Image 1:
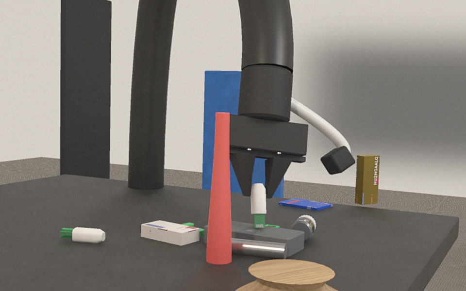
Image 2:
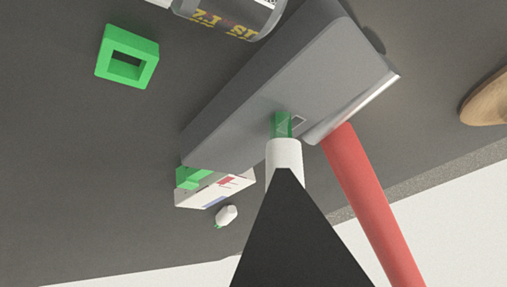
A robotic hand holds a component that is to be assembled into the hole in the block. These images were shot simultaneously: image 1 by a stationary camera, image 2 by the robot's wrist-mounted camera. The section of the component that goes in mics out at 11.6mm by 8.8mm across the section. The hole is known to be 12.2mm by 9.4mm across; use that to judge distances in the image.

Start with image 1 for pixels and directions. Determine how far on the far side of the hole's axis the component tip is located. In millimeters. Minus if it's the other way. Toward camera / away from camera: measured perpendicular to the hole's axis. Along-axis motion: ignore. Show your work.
Image 1: tip at [259, 228], hole at [253, 230]
Image 2: tip at [281, 119], hole at [290, 124]
Let g be the gap along the axis, d the offset away from image 1's camera, and s the offset to the right in image 1
s ≈ 6.3 mm
In image 1 it looks 3.2 mm out along the axis: 0.98 g + 0.22 d = 3.2
In image 2 it looks -3.0 mm across the axis (right is positive): -0.81 d + 0.58 s = -3.0
Solving: g = 1.4 mm, d = 8.2 mm
Answer: 8.2
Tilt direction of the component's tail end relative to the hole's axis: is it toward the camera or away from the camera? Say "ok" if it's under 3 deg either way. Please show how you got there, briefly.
If it were straight, the component would be seen about 77° from end-on
It's seen about 91° from end-on
Its tail end leans 91 - 77 = 14° away from the camera, so its tip points toward the camera
Answer: Away
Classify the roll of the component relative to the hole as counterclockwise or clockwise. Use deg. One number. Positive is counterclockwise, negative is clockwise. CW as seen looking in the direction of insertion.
43
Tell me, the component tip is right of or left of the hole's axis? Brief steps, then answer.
Tip at [259, 228], hole at [253, 230]
Gap along the axis ≈ 1.5 mm
Pushed straight in, it lands at [259, 229]
Its miss has a component of 5.8 px right
Scale that way ≈ 0.93 px/mm
Offset = 5.8 / 0.93 = 6.2 mm
Answer: Right
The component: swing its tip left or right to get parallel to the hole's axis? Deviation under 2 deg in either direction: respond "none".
Left
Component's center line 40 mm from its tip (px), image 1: [258, 191]
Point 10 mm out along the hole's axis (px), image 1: [253, 221]
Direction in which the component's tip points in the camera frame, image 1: [0.02, 0.99, -0.16]
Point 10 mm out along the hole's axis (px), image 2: [297, 141]
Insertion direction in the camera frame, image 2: [-0.22, -0.83, 0.52]
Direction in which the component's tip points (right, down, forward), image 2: [0.03, -0.84, 0.54]
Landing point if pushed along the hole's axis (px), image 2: [280, 116]
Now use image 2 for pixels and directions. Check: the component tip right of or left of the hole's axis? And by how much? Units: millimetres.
Left, 3.2 mm
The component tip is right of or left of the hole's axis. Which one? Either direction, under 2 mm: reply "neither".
Left
